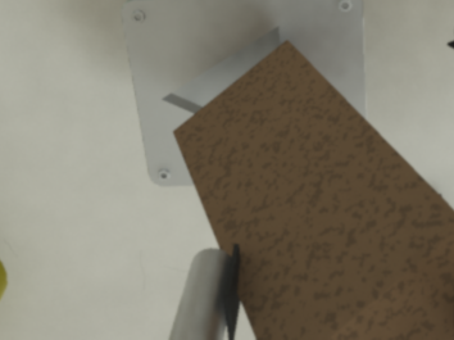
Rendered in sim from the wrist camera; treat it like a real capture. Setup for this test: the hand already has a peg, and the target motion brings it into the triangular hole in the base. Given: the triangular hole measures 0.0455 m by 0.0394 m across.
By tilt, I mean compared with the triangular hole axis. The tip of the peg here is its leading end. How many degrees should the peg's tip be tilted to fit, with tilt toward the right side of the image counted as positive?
21°
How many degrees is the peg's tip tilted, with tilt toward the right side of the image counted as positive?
-21°
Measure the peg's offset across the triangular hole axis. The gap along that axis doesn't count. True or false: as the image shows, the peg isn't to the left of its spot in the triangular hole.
True
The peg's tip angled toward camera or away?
away
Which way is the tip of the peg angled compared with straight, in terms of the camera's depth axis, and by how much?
Away from the camera, 5°
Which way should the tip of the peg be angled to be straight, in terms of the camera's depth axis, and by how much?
Toward the camera, 5°
